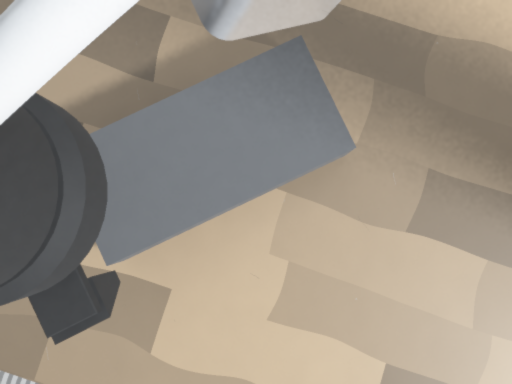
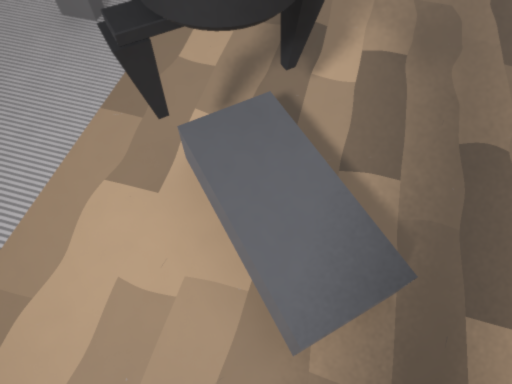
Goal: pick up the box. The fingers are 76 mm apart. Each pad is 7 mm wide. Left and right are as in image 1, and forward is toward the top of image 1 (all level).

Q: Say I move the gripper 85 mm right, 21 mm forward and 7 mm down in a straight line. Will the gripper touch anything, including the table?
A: No
